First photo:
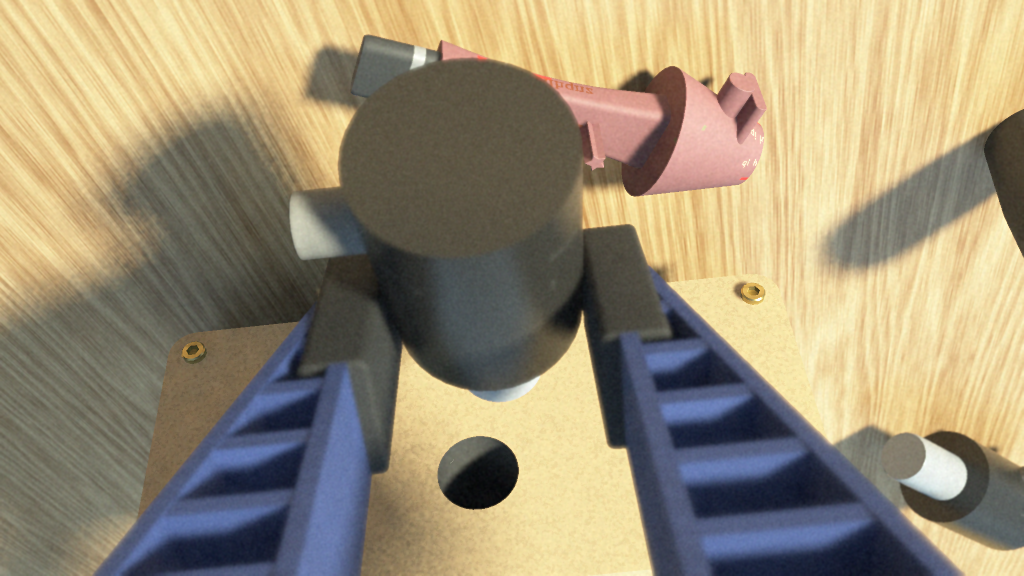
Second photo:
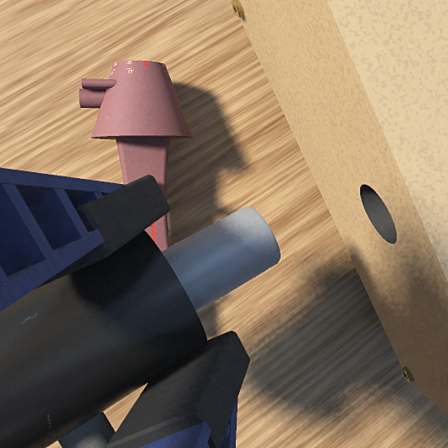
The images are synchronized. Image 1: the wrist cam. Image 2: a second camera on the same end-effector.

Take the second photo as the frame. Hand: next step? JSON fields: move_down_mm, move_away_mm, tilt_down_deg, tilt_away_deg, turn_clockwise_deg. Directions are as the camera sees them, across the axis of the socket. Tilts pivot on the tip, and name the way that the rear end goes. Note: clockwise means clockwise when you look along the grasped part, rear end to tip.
{"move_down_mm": 7.8, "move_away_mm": -4.9, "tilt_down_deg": -2, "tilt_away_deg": 10, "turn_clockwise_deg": 0}

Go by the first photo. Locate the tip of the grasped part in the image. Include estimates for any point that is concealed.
(500, 363)

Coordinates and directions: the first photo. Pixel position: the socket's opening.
(478, 471)

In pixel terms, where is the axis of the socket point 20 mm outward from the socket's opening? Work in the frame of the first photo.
(464, 412)

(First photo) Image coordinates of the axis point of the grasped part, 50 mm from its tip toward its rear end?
(466, 190)

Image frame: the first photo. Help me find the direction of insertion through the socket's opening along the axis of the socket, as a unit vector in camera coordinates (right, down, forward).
[0.08, 0.63, 0.78]

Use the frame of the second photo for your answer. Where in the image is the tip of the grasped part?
(262, 234)

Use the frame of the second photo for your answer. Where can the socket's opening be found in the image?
(377, 214)

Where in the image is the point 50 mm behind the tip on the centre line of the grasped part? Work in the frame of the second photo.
(19, 372)

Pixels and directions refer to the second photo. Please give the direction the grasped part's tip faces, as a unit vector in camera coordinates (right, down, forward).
[0.78, -0.45, 0.44]

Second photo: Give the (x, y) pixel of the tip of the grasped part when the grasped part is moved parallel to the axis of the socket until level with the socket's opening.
(355, 186)

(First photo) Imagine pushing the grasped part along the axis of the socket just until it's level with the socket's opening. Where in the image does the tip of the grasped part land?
(511, 436)
